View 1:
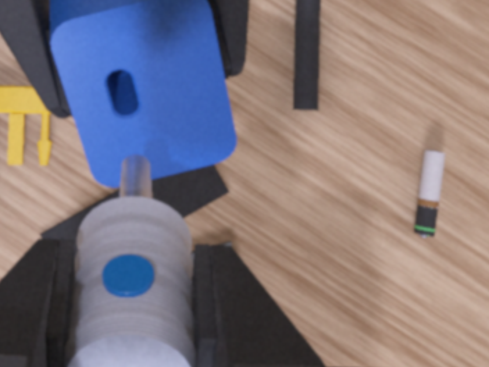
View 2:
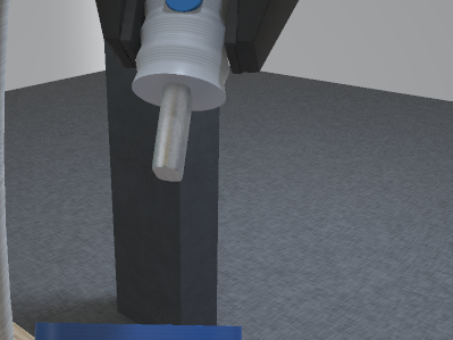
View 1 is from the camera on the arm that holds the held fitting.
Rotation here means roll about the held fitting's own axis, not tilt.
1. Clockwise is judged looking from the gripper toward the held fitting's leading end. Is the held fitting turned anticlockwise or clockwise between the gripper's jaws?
anticlockwise
